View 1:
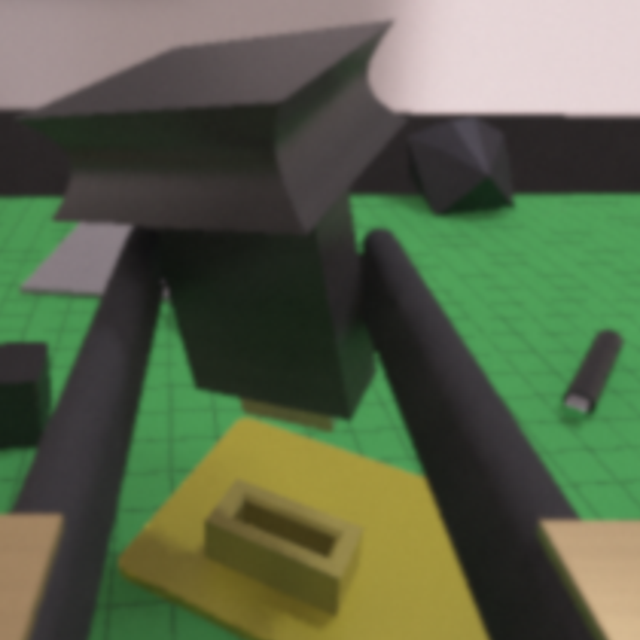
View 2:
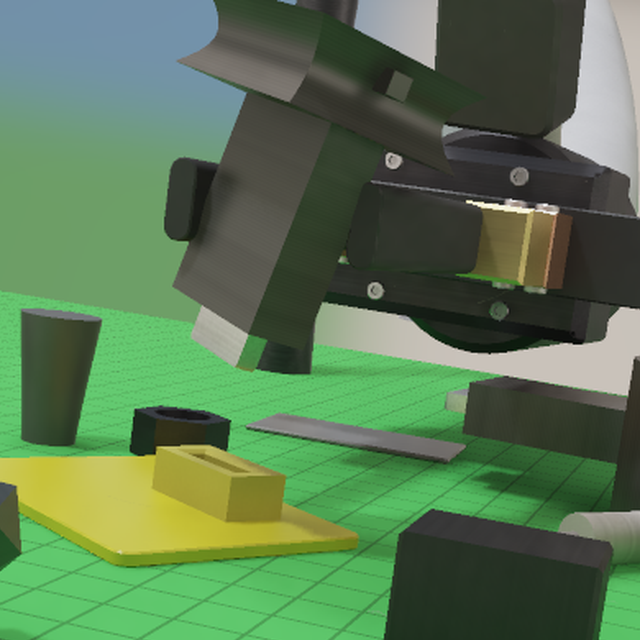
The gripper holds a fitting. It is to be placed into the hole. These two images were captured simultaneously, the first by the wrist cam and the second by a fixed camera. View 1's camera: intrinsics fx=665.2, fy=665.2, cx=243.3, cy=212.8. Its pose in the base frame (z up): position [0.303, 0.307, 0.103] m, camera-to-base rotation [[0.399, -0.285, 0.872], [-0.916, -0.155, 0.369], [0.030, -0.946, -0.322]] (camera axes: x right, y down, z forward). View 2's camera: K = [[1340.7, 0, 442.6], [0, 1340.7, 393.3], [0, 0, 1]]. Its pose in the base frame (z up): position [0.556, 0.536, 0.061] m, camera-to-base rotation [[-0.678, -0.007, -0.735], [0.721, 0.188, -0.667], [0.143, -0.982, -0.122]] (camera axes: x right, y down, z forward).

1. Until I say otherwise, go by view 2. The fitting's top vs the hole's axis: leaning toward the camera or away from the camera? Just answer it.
Toward

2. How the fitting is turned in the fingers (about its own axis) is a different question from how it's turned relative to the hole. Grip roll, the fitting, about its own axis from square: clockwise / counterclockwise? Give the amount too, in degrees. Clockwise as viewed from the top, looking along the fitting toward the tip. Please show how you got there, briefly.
Across its tip, its midline runs from (212, 352) to (230, 357)
Square in the fingers, that would run from (216, 354) to (226, 355)
So it's rolled about 30° clockwise
Answer: Clockwise, 30 deg

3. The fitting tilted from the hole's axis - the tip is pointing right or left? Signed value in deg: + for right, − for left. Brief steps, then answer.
Tip at (221, 354)
50 mm back along its center line: (319, 104)
If it were straight, that would be at (254, 86)
The difference has a component of 66.8 px right
At about 5.51 px/mm, that's 66.8 / 5.51 = 12.1 mm
Its top leans asin(12.1 / 50) = 14° that way, so its tip points left
Answer: -14

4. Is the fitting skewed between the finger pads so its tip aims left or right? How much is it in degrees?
Left, 14 deg

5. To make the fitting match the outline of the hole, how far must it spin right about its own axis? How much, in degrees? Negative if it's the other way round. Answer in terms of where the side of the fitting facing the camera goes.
+2

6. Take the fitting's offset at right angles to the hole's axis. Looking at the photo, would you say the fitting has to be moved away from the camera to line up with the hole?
Yes

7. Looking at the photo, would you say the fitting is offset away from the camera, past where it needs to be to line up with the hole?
No
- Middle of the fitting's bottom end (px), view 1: (291, 415)
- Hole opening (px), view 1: (284, 524)
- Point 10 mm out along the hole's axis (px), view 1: (286, 479)
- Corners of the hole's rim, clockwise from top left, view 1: (244, 496), (338, 533), (327, 554), (231, 514)
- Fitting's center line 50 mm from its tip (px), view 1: (232, 150)
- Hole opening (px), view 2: (220, 460)
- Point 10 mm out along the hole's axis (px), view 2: (226, 409)
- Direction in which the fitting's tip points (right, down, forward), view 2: [-0.38, 0.92, 0.12]
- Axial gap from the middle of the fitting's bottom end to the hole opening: 20.6 mm
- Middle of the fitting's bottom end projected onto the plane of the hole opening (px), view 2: (207, 462)
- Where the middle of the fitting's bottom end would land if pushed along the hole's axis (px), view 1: (286, 508)

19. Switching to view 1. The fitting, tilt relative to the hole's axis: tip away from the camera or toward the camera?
Away
